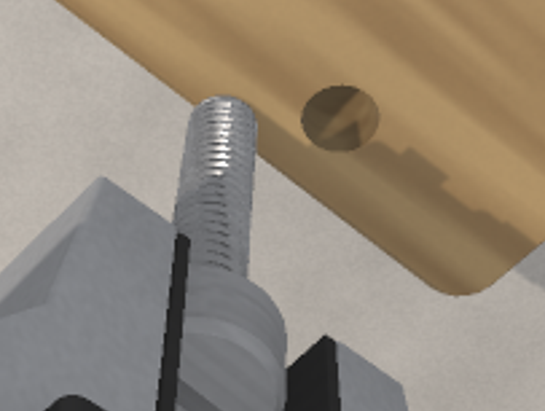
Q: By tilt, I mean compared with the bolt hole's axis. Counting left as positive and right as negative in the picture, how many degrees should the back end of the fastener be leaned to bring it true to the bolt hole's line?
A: -2°
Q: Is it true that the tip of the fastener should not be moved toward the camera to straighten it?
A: No
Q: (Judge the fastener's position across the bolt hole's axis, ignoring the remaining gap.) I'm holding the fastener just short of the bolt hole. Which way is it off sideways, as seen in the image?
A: Left.
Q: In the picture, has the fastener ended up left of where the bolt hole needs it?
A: Yes
